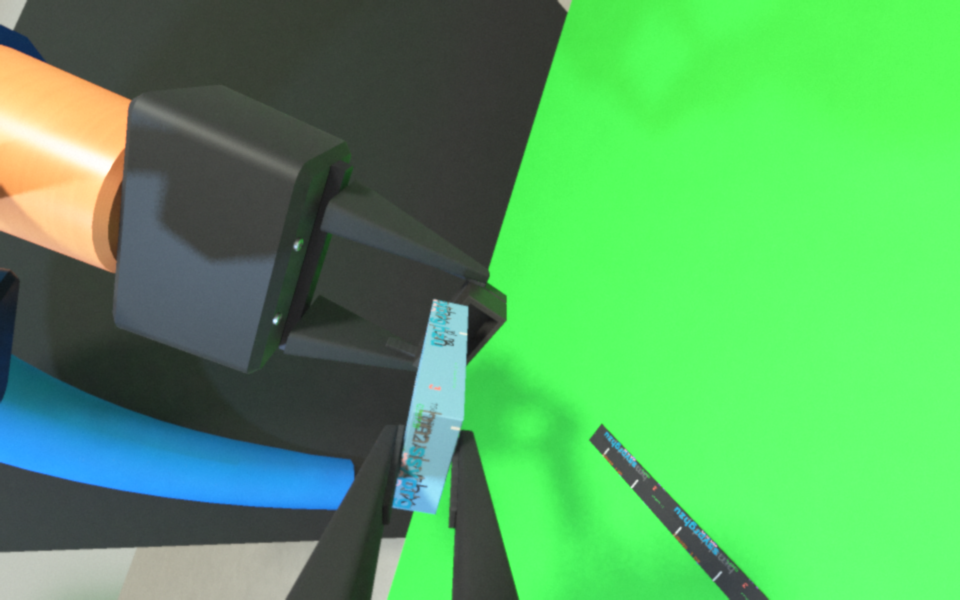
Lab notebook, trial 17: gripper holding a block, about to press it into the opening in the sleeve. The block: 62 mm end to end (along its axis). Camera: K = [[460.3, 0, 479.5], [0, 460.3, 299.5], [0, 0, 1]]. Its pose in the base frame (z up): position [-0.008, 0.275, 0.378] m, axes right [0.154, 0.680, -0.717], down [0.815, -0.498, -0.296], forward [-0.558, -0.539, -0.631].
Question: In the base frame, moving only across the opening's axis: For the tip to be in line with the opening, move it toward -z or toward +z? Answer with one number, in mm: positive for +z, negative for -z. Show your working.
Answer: Move to the right ≈ 6.5 mm, along [0.29, 0.54, -0.79]
Move away from the viewer ≈ 4.0 mm, along [0.42, -0.81, -0.40]
z: 6.5 × -0.79 + 4.0 × -0.4 = -6.7 mm
Final answer: -6.7
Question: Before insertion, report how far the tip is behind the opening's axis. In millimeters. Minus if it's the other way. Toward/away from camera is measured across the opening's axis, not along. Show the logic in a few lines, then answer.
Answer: Tip at (441, 343), opening at (457, 344)
Gap along the axis ≈ 7.6 mm
Pushed straight in, it lands at (443, 332)
Its miss has a component of 8.3 px toward the viewer
Scale that way ≈ 2.09 px/mm
Offset = 8.3 / 2.09 = 4.0 mm
Final answer: -4.0
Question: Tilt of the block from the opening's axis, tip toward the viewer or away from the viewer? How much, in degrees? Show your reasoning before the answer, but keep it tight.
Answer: If it were straight, the block would be seen about 33° from end-on
It's seen about 32° from end-on
Its rear end leans 33 - 32 = 1° toward the viewer, so its tip points away from the viewer
Final answer: 1 degree away
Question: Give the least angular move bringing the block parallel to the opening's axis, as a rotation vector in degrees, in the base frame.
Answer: [2, -2, -2]
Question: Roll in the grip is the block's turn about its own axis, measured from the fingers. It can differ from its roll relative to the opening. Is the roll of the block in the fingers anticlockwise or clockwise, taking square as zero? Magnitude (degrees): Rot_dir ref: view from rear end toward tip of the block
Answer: 8 degrees clockwise
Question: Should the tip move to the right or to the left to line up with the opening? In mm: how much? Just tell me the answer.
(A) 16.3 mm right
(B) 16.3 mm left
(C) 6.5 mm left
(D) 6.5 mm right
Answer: D
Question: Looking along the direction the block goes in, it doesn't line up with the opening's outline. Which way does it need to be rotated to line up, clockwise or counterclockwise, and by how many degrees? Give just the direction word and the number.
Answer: clockwise 22
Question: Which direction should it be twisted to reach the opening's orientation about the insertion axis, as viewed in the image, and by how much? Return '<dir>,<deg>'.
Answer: clockwise,22
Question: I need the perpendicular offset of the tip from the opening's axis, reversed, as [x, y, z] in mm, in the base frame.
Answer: [3.6, 0.3, -6.8]
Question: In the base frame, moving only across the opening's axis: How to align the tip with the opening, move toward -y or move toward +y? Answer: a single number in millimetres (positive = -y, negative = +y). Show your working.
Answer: Move to the right ≈ 6.5 mm, along [0.29, 0.54, -0.79]
Move away from the viewer ≈ 4.0 mm, along [0.42, -0.81, -0.40]
y: 6.5 × 0.54 + 4.0 × -0.81 = 0.3 mm
Final answer: -0.3
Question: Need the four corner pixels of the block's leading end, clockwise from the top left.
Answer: (433, 299), (468, 306), (448, 382), (416, 376)
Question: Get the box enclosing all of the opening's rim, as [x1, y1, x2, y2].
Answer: [419, 303, 498, 381]
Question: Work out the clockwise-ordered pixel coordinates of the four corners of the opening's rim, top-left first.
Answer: (470, 303), (498, 322), (446, 381), (419, 364)
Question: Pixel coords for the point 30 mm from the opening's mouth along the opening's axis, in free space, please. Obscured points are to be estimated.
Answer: (449, 390)
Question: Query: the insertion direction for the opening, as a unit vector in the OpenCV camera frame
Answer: [0.05, -0.46, 0.89]
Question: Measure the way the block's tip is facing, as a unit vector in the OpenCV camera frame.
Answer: [0.00, -0.45, 0.89]
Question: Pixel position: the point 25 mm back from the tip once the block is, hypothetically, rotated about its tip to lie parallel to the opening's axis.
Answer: (431, 382)
